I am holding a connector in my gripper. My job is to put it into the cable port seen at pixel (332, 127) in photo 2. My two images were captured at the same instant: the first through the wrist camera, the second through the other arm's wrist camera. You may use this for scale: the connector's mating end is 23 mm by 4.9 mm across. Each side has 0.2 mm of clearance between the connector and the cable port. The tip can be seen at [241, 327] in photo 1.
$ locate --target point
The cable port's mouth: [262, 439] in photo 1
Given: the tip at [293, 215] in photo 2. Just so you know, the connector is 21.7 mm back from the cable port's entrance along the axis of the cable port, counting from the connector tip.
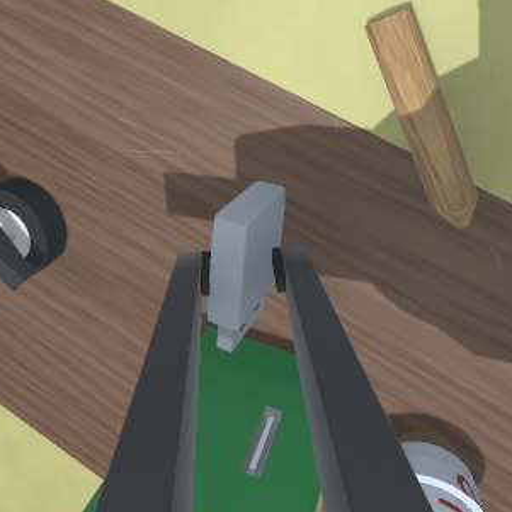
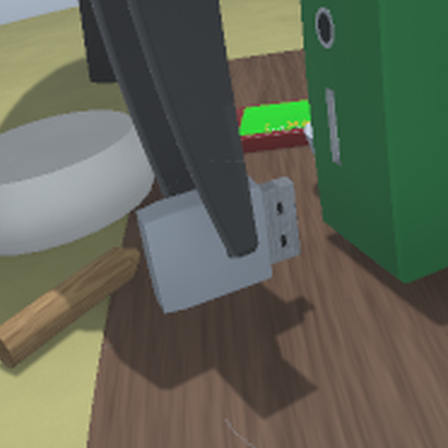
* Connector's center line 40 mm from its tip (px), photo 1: [251, 210]
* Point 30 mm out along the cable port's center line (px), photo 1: [273, 356]
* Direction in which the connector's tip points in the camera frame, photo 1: [-0.05, 0.92, 0.39]
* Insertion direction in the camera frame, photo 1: [-0.06, 0.92, 0.38]
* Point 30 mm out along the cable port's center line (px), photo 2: [240, 153]
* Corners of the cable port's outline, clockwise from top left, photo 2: [325, 87], [333, 91], [340, 166], [332, 161]
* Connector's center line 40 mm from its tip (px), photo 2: [159, 260]
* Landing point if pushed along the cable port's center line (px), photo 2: [360, 193]
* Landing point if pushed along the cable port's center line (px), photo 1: [236, 381]
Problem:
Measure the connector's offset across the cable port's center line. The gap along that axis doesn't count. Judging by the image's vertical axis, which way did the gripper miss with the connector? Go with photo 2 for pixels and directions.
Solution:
Down
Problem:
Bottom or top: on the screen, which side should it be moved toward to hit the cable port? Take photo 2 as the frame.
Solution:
top
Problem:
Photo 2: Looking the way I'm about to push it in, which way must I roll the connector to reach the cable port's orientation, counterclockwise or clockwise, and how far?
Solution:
Counterclockwise, 5.7°.
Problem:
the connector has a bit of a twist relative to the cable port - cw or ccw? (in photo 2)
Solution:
cw
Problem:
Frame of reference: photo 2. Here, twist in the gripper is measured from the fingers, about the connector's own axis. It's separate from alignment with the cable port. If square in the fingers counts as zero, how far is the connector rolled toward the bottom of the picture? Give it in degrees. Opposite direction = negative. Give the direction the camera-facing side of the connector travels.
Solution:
27.7
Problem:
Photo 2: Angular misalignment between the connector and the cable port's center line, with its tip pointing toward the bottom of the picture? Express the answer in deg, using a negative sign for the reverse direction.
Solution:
0.7
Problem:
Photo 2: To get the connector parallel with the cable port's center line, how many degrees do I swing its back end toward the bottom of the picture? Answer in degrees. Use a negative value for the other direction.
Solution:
0.7
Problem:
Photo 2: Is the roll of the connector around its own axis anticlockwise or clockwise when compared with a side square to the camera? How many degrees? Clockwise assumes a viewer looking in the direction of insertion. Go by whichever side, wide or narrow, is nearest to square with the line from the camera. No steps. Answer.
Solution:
Clockwise, 31.8°
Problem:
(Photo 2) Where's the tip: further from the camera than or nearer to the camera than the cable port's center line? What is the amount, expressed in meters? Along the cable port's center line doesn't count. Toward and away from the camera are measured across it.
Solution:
Nearer, 0.0066 m
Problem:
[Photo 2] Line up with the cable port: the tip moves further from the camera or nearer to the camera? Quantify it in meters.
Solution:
Further, 0.0066 m
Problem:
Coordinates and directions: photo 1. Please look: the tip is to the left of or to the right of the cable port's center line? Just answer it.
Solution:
Left
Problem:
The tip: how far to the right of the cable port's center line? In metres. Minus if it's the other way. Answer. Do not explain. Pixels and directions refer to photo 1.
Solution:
-0.0098
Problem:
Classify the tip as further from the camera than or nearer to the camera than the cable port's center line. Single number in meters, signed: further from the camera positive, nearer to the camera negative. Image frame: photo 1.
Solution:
0.0197
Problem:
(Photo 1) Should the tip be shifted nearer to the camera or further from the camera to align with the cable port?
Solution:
Nearer
